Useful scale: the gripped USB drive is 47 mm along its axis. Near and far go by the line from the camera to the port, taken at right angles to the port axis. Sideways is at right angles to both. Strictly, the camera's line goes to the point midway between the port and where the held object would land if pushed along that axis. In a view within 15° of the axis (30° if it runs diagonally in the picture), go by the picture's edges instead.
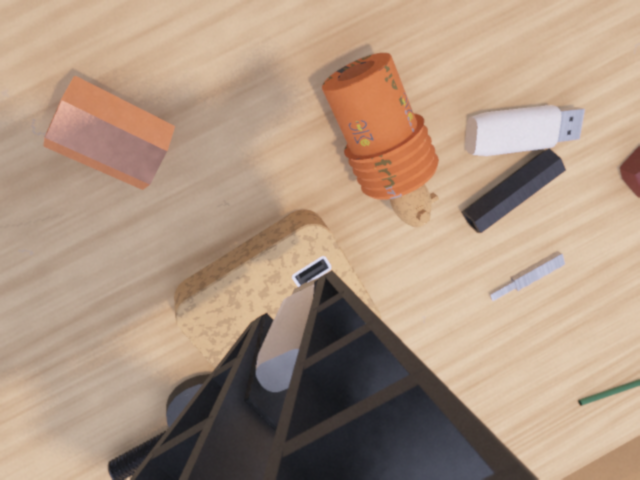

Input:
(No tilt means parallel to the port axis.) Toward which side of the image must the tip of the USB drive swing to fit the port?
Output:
Left
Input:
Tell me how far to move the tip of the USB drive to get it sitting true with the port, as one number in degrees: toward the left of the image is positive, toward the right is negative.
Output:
17.4°
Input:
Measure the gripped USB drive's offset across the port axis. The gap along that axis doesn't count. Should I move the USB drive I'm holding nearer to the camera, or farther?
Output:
I should move it farther.
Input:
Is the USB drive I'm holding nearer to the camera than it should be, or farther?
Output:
It's nearer than it should be.
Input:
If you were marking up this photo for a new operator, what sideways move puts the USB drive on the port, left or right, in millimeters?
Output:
Right, 2 mm
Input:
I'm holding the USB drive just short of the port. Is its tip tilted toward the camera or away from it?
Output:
Away from the camera.
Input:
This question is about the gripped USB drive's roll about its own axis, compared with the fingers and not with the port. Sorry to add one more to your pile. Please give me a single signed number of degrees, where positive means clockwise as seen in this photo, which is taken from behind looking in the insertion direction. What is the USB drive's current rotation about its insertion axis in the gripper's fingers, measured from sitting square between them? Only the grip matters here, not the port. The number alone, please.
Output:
7.2
